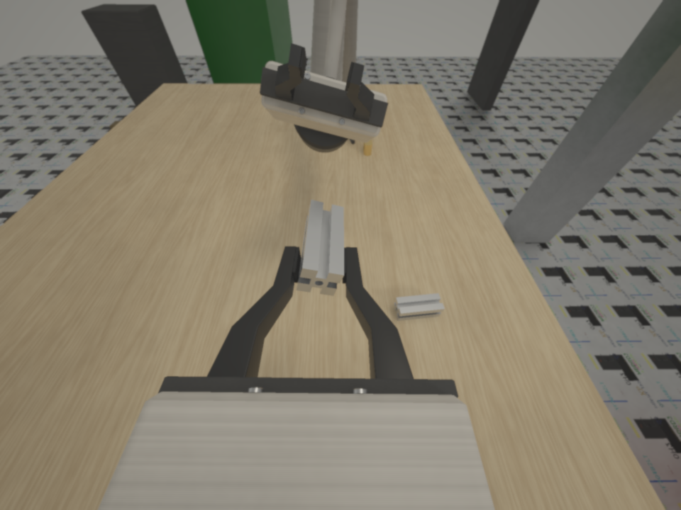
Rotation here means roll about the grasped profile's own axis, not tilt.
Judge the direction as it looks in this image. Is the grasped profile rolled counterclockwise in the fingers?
no
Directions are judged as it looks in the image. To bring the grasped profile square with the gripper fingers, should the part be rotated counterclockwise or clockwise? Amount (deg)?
15° counterclockwise
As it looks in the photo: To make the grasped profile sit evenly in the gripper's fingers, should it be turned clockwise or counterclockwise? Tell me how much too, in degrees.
15° counterclockwise
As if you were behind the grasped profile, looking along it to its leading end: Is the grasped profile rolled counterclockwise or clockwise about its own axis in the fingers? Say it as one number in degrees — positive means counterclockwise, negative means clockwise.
-15
